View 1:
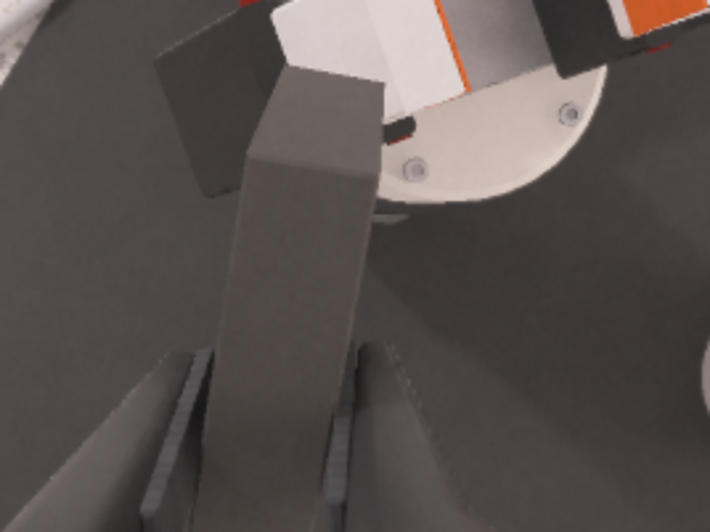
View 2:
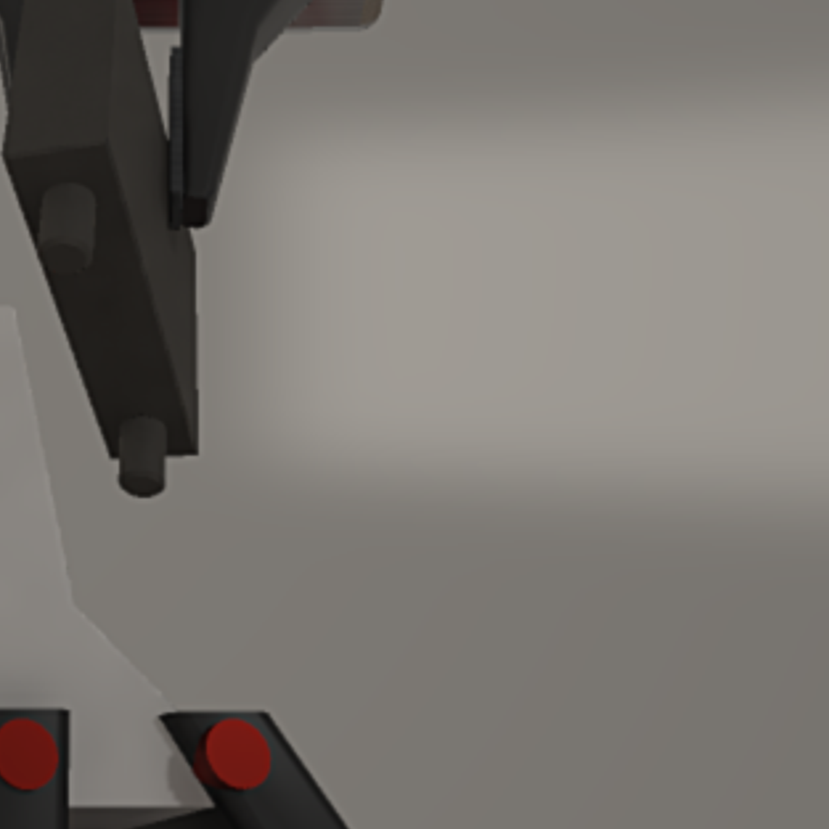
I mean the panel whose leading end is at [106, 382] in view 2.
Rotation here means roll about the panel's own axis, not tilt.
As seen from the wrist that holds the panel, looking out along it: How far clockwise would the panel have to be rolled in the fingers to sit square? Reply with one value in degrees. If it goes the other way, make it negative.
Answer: -13
